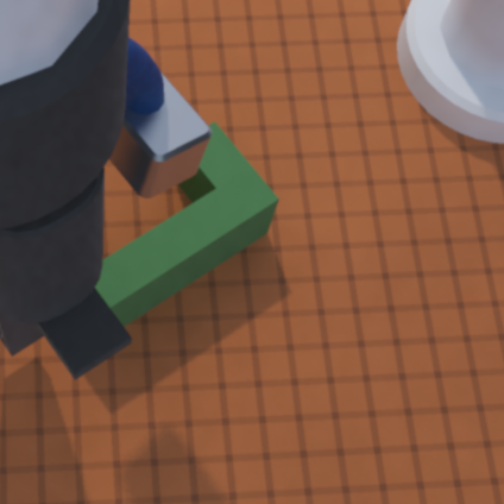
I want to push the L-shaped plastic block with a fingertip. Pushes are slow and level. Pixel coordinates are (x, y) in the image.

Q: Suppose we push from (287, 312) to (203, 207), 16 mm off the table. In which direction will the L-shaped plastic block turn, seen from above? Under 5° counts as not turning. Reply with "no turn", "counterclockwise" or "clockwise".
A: counterclockwise

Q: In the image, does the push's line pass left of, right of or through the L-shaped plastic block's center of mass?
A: Right of it

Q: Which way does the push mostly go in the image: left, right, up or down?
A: up
